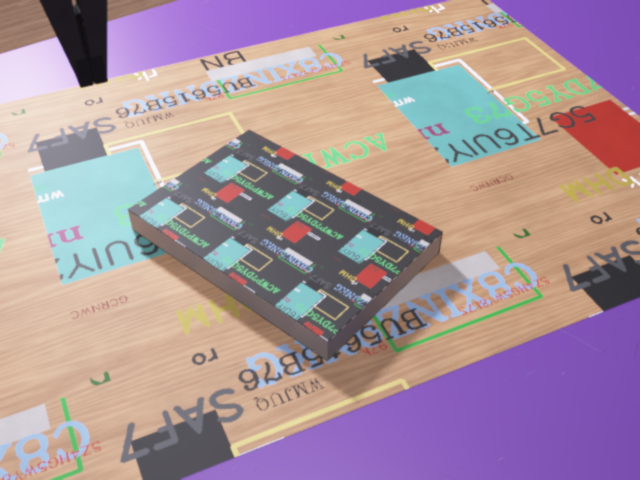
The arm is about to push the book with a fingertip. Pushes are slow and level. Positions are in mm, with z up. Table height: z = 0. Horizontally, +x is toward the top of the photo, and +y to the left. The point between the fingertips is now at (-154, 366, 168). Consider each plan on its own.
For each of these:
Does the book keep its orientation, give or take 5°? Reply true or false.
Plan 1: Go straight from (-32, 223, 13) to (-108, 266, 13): true
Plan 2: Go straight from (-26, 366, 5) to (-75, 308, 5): true
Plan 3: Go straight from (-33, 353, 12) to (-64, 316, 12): true
